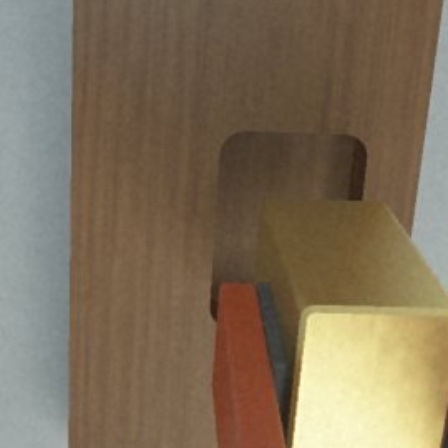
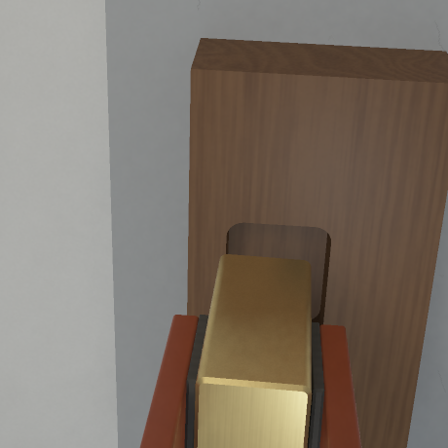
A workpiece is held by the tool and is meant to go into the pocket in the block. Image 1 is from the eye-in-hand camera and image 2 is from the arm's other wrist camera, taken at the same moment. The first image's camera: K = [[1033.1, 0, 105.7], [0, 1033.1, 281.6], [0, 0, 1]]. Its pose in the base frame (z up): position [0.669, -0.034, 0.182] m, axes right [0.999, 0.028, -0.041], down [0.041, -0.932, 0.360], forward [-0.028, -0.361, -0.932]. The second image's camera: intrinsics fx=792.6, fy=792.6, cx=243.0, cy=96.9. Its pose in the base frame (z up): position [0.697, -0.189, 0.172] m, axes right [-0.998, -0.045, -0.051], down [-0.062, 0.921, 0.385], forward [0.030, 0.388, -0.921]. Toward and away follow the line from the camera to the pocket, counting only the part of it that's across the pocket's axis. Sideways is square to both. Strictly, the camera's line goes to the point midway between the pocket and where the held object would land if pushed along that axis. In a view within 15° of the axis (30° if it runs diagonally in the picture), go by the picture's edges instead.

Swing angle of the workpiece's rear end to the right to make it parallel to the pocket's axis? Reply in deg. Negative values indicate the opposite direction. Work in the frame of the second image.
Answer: 1.5
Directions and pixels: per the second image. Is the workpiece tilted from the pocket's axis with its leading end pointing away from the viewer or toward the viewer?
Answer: away
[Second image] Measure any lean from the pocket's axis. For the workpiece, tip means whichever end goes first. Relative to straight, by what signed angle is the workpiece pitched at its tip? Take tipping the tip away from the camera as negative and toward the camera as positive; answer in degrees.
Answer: -2.3°
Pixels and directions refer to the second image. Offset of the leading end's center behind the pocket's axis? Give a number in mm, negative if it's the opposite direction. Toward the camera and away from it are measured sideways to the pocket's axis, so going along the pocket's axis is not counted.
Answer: -3.6
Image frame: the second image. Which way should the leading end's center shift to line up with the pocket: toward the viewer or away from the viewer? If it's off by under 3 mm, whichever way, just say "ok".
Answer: away
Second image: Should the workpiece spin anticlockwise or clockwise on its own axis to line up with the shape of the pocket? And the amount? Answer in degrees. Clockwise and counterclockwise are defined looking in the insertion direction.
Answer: 0.0 degrees
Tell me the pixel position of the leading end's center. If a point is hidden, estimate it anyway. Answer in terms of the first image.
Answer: (314,290)
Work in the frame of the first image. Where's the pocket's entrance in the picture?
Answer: (286,235)
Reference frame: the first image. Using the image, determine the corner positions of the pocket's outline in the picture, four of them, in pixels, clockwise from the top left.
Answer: (221,130), (370,135), (346,333), (208,328)
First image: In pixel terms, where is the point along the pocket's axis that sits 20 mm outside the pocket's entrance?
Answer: (303,281)
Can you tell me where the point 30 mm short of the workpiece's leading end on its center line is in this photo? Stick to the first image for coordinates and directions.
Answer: (358,394)
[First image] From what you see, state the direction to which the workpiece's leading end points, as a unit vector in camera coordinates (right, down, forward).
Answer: [0.02, -0.40, 0.92]
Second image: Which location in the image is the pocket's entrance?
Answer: (275,288)
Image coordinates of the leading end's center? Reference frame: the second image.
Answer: (262,315)
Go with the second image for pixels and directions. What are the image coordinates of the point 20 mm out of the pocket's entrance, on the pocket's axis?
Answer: (274,351)
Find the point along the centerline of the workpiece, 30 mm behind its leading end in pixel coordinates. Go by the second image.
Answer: (252,426)
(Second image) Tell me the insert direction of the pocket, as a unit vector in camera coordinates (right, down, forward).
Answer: [0.05, -0.39, 0.92]
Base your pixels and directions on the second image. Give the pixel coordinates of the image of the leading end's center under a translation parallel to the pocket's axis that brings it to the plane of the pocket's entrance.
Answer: (264,274)
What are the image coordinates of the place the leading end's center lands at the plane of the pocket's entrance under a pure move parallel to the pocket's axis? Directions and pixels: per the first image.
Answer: (301,257)
